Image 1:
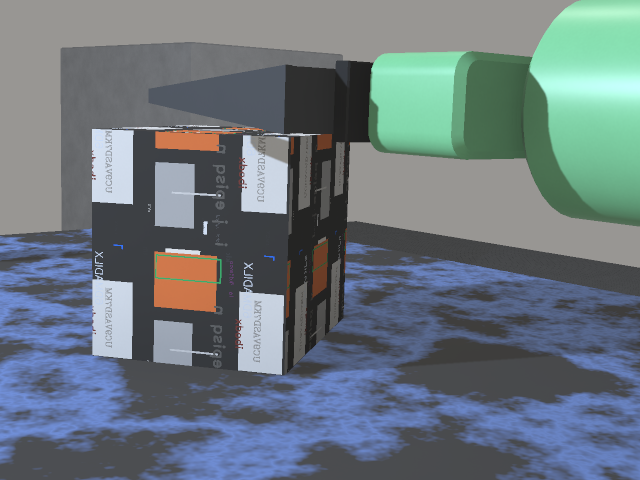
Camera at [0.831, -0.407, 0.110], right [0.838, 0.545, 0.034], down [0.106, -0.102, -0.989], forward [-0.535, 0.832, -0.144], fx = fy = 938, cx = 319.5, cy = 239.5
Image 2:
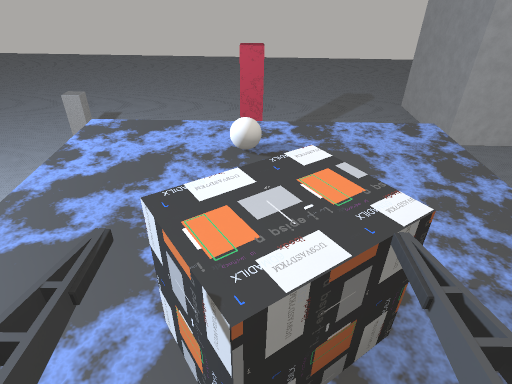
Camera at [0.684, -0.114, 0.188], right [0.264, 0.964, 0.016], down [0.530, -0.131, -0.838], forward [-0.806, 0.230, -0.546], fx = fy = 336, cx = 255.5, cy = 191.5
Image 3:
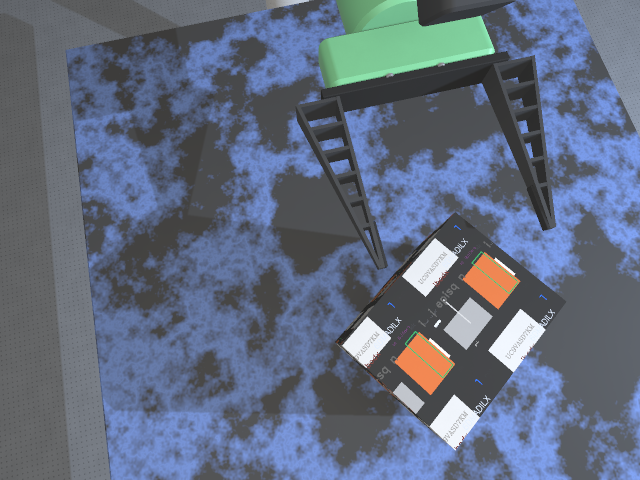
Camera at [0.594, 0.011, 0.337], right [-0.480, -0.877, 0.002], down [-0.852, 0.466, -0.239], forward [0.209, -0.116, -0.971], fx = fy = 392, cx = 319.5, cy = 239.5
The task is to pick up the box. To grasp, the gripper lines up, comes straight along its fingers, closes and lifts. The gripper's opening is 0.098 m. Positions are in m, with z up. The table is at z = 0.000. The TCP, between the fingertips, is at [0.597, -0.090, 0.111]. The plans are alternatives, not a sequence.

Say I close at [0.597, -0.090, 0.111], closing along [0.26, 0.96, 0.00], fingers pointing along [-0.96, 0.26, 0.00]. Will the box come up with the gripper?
No.

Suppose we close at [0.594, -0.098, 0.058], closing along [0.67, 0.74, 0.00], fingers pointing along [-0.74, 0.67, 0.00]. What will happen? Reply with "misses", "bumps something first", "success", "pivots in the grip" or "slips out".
slips out

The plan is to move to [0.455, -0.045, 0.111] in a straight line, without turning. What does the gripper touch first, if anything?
The box
